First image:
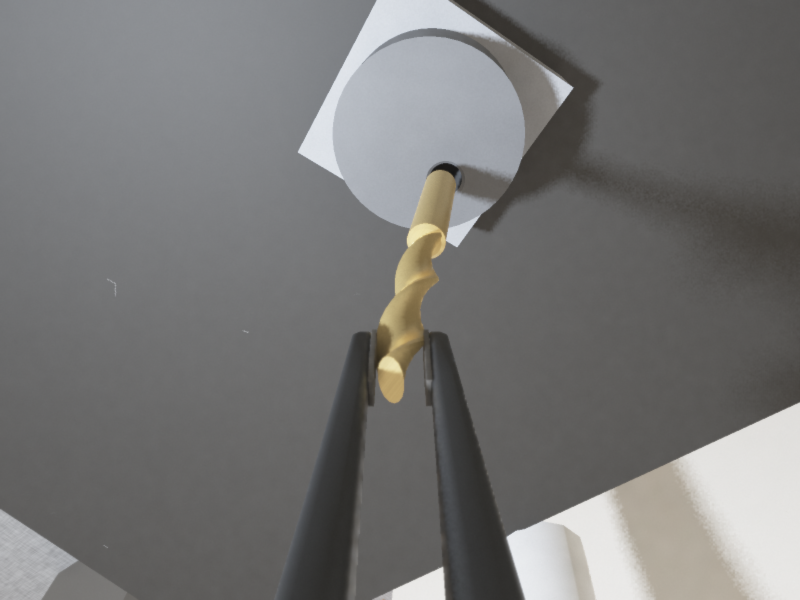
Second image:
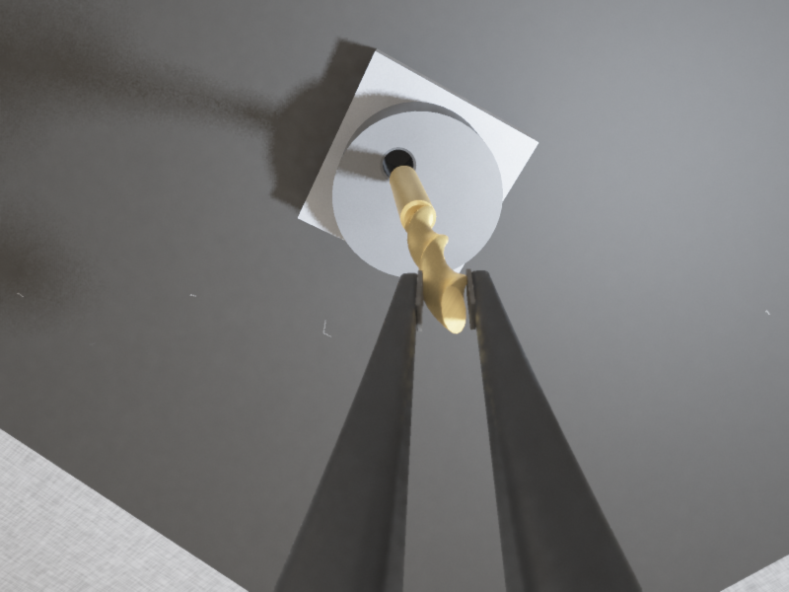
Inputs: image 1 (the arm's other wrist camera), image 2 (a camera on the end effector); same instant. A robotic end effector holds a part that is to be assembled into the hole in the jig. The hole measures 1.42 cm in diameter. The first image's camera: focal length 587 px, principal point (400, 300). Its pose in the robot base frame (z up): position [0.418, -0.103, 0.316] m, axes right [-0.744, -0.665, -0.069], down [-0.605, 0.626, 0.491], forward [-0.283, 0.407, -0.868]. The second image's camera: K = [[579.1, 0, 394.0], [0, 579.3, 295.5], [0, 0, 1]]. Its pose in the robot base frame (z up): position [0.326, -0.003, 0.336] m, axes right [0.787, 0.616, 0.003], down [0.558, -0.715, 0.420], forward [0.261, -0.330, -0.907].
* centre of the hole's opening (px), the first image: (445, 180)
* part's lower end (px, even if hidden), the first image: (440, 184)
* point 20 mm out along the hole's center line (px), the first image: (445, 195)
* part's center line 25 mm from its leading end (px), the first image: (435, 206)
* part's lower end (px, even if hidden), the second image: (403, 179)
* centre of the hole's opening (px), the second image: (398, 165)
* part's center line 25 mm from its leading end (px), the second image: (409, 193)
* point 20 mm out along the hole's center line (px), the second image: (398, 175)
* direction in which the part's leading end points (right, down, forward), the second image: [-0.07, -0.41, 0.91]
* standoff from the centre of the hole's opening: 14.5 mm
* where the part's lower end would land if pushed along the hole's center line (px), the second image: (402, 171)
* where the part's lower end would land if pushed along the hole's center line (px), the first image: (441, 173)
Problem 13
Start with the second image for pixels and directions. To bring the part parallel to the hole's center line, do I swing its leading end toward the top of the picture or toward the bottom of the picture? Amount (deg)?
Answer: 0 degrees
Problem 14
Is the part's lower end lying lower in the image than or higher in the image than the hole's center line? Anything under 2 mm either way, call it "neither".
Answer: lower
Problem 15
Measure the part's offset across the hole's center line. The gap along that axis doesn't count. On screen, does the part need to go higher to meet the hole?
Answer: Yes
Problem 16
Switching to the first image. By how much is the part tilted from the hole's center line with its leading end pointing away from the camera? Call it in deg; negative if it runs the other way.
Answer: 0
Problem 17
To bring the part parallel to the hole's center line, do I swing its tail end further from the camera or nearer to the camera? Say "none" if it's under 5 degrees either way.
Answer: none
